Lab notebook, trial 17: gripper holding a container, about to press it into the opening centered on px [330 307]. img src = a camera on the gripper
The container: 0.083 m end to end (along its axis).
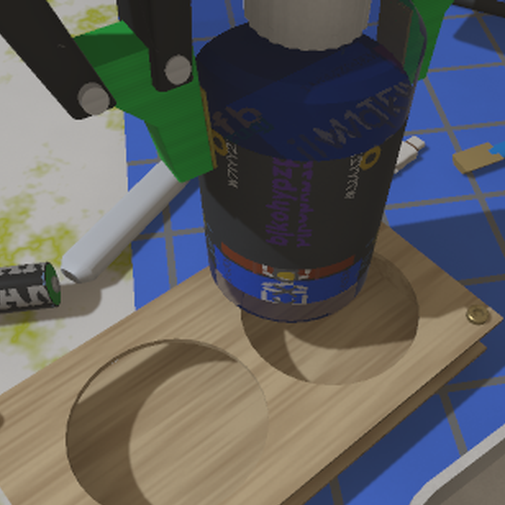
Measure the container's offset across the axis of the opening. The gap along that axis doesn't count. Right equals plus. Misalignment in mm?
-13 mm

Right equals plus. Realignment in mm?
13 mm

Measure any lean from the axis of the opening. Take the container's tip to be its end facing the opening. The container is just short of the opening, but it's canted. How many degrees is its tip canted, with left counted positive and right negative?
+3°

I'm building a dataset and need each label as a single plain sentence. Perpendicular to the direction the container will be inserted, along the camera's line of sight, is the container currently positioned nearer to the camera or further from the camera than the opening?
It is positioned further from the camera.

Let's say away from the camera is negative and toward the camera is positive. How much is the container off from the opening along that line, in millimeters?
-16 mm
